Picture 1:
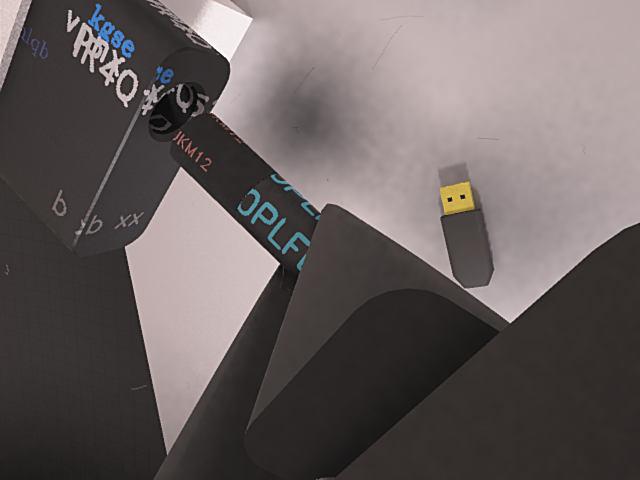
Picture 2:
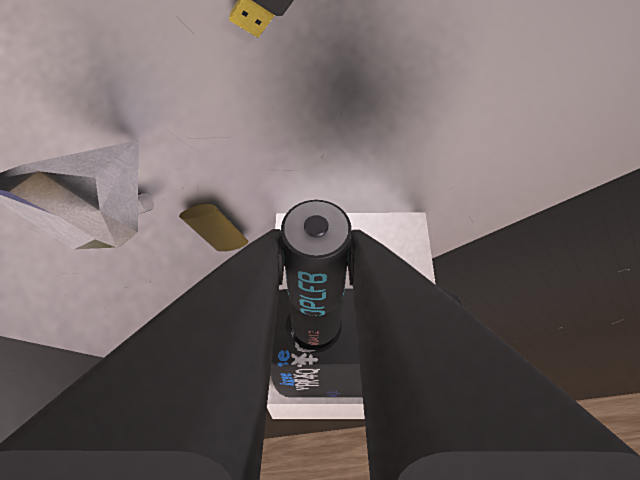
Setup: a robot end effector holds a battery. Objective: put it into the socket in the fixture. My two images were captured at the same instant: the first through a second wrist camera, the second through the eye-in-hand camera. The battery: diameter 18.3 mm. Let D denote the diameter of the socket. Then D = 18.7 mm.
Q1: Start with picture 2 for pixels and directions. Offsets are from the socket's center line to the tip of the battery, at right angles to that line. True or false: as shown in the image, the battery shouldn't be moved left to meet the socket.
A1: False

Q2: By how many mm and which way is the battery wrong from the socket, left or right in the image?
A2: 1 mm right

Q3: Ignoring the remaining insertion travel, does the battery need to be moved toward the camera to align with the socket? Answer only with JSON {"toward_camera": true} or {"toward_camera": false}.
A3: {"toward_camera": false}

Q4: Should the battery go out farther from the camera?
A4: Yes
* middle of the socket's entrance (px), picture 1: (178, 113)
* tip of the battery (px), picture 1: (194, 136)
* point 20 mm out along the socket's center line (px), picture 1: (222, 153)
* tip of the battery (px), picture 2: (315, 321)
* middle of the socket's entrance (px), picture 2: (313, 325)
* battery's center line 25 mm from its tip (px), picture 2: (315, 293)
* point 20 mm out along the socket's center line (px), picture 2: (312, 305)
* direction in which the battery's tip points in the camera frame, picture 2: [-0.01, 0.52, 0.85]
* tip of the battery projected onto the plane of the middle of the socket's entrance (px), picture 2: (316, 331)
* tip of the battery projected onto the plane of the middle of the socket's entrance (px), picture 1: (170, 115)
